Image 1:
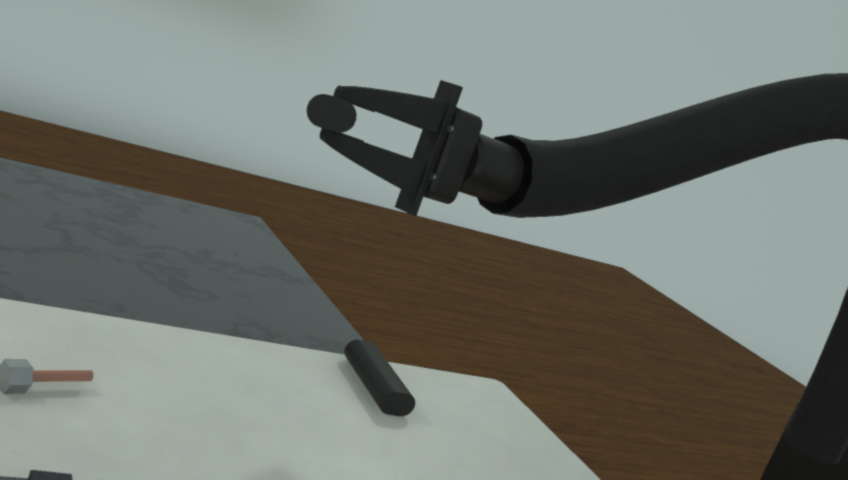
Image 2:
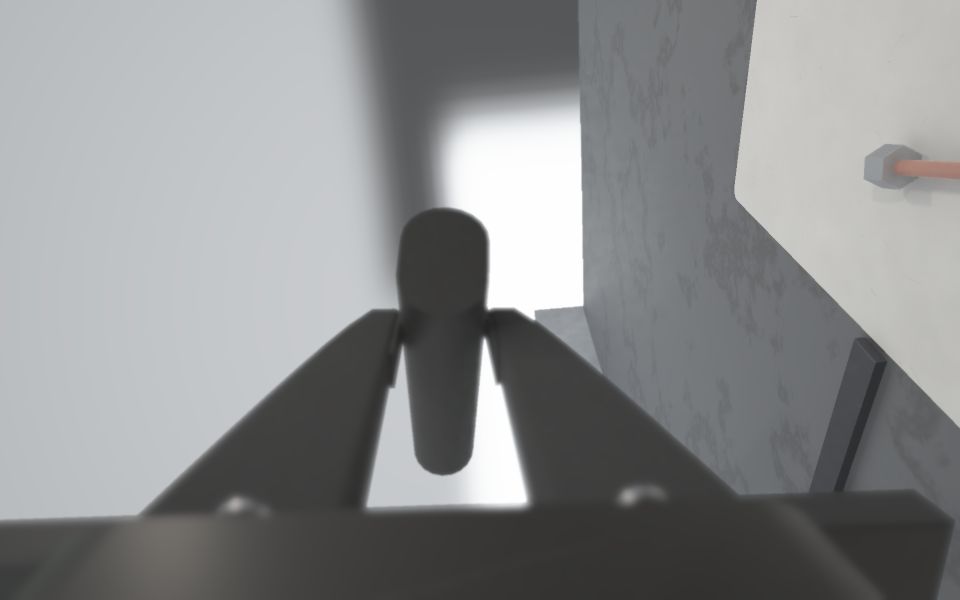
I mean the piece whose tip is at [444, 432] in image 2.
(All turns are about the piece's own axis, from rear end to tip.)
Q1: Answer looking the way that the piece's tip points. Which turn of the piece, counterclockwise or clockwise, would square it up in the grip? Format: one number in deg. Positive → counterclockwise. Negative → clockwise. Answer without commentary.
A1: +3
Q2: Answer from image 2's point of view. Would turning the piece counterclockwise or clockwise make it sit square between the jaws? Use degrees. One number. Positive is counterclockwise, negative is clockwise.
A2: +3
